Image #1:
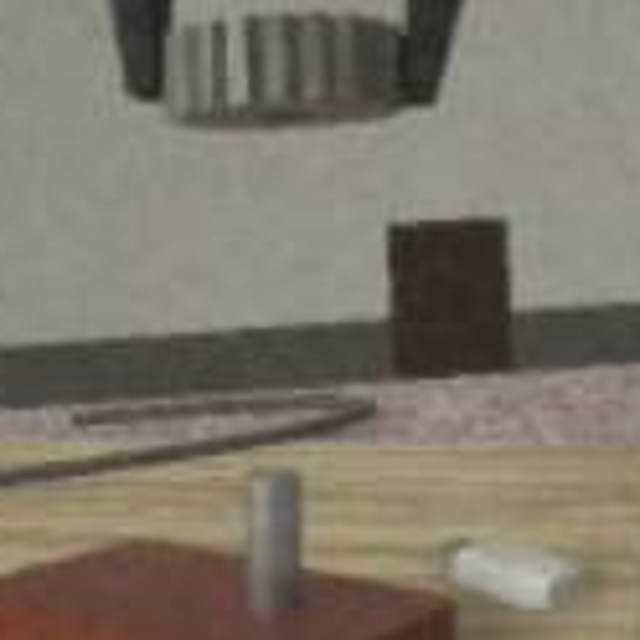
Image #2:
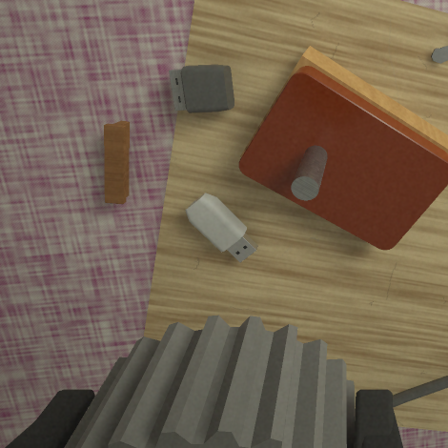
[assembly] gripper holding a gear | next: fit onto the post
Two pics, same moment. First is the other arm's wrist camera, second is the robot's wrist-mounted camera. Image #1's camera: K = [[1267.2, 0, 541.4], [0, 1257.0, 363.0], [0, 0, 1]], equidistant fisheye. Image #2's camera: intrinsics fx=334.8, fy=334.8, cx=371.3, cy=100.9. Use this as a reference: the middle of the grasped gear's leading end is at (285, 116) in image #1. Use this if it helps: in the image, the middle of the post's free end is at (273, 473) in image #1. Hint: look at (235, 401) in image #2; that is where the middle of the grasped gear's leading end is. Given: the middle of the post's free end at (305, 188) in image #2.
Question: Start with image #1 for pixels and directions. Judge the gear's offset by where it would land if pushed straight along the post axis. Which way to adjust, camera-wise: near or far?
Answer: Near.

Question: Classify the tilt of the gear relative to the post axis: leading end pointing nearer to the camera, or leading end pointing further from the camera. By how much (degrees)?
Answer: 2° nearer

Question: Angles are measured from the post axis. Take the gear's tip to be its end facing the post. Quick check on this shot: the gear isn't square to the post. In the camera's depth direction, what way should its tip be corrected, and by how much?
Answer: Away from the camera, 2°

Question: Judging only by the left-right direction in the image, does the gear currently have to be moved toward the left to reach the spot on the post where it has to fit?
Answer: Yes

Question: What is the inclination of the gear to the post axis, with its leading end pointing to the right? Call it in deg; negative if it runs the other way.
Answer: 4

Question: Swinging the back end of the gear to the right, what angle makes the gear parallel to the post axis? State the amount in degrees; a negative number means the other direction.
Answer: 4

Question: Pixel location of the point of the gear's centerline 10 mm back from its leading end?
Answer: (283, 68)

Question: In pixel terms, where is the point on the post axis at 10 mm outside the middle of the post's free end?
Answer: (273, 425)

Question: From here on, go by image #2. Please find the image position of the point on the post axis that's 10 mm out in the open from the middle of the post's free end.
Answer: (300, 203)

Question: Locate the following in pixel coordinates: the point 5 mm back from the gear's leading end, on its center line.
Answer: (227, 431)

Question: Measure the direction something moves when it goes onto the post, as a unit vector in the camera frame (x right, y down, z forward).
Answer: [0.00, -0.32, 0.95]

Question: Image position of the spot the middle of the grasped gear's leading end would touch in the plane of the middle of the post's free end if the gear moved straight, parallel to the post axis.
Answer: (303, 195)

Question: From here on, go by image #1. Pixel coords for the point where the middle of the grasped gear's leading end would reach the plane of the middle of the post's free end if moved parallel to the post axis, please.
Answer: (277, 470)

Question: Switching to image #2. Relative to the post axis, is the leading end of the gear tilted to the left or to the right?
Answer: Left

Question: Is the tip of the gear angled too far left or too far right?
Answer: Too far left
